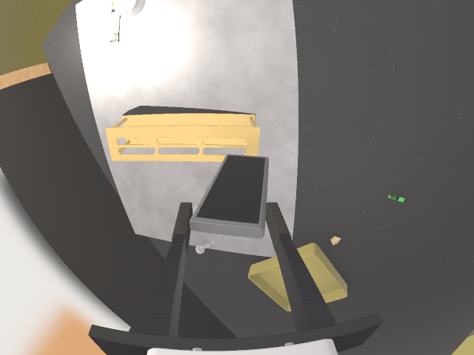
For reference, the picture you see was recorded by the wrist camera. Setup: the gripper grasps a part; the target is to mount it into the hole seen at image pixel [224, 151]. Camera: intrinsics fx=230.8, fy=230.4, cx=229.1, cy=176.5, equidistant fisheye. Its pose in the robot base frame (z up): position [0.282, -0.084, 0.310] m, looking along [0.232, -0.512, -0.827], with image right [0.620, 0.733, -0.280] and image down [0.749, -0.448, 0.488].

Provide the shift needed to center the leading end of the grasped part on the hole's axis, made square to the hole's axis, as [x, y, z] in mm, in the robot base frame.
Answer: [-20.0, -17.0, 7.7]
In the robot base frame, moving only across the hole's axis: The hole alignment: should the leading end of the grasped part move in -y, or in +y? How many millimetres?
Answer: -y, 17 mm
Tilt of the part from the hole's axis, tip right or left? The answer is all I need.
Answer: right
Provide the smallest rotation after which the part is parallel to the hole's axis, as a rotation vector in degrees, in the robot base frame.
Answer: [-4, 11, -2]
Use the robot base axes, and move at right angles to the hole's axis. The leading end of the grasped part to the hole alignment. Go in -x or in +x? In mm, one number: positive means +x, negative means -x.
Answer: -20
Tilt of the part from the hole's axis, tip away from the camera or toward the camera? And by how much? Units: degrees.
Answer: away, 7°
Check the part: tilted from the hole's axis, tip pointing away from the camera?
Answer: yes
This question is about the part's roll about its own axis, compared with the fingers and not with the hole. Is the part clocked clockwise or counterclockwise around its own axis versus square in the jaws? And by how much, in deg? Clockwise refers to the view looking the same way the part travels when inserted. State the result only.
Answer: counterclockwise, 1°
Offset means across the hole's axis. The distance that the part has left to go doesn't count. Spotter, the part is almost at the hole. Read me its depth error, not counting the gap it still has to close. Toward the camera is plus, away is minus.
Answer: -6 mm
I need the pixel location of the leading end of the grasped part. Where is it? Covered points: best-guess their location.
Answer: (247, 158)
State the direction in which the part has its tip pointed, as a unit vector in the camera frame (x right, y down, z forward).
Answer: [0.17, -0.42, 0.89]
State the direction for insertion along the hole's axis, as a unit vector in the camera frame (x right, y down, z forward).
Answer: [0.00, -0.51, 0.86]
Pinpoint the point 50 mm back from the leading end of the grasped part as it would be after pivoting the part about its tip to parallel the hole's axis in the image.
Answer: (250, 181)
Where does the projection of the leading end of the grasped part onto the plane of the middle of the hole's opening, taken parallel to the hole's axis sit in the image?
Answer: (246, 154)
